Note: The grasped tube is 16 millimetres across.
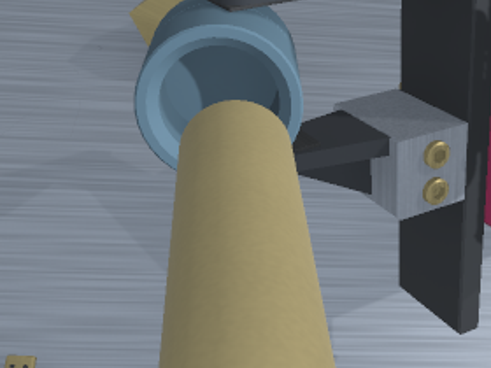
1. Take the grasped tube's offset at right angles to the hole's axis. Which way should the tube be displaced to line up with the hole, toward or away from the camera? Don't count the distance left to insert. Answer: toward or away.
away
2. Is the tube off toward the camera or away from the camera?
toward the camera
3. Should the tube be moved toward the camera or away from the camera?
away from the camera
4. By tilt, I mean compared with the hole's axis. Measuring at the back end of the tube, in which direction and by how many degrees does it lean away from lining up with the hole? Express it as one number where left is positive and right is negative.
-2°
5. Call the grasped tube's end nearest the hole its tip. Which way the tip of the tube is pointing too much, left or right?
It points too much to the left.
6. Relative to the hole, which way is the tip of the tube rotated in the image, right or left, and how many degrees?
Left, 2 degrees
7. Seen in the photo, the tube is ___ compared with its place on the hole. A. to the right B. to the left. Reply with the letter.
A
